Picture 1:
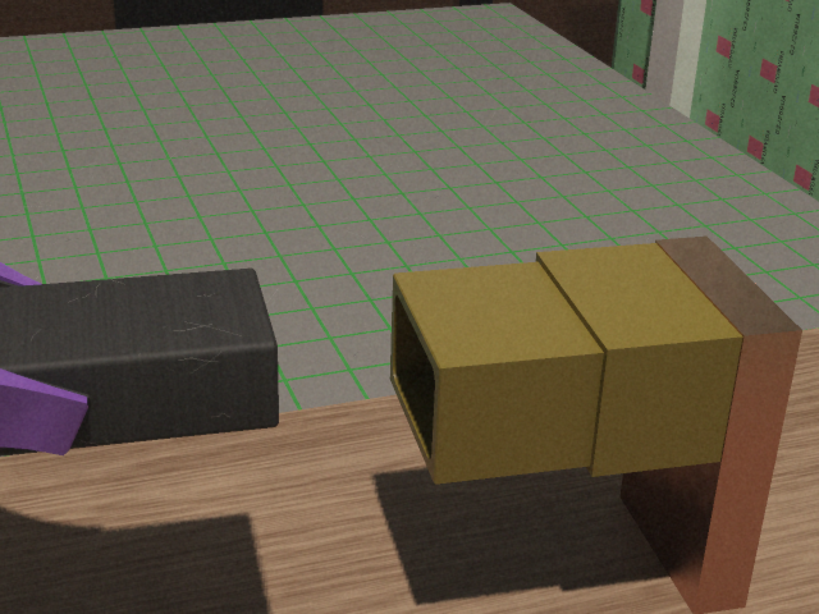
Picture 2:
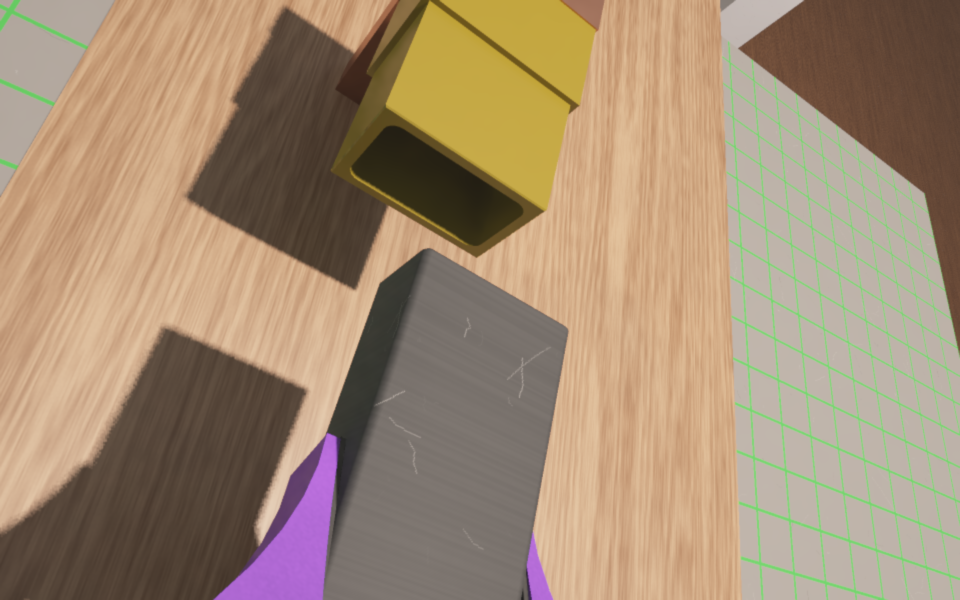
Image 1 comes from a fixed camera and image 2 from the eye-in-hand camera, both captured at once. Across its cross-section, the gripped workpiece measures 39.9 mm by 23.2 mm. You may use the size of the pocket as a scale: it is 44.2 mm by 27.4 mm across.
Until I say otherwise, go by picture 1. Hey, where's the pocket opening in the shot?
[412, 374]

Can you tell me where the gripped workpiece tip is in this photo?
[266, 344]

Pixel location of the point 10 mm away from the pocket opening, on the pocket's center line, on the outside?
[375, 378]

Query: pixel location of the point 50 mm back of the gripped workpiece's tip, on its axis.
[53, 363]

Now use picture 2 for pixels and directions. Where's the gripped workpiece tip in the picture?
[474, 305]

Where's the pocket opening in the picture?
[436, 191]

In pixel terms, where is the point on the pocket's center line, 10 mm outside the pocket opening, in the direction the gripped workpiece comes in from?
[427, 219]

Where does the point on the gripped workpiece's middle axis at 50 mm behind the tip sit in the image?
[417, 519]

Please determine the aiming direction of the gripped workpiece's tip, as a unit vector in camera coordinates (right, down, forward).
[0.22, -0.83, 0.52]

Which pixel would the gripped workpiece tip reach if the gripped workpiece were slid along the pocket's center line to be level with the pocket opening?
[508, 178]

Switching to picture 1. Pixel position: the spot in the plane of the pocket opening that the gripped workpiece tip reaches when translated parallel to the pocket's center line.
[425, 330]

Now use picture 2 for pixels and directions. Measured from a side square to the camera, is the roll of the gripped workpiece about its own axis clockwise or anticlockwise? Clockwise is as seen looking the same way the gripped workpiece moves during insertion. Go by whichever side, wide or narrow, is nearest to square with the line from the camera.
clockwise

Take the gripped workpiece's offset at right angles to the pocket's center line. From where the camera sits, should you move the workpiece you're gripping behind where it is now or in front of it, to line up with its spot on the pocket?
Behind

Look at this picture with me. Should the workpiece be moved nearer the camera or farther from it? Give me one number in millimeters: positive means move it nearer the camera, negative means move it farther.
-13.7 mm

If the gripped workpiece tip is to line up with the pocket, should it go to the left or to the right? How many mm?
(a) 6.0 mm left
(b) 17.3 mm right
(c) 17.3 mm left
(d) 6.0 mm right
c

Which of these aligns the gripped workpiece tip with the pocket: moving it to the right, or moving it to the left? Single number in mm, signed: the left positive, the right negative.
17.3

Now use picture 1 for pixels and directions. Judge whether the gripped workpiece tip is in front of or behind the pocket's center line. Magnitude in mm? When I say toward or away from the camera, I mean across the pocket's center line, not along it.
in front, 19.2 mm

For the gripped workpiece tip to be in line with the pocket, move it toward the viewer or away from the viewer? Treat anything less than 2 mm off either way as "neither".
away
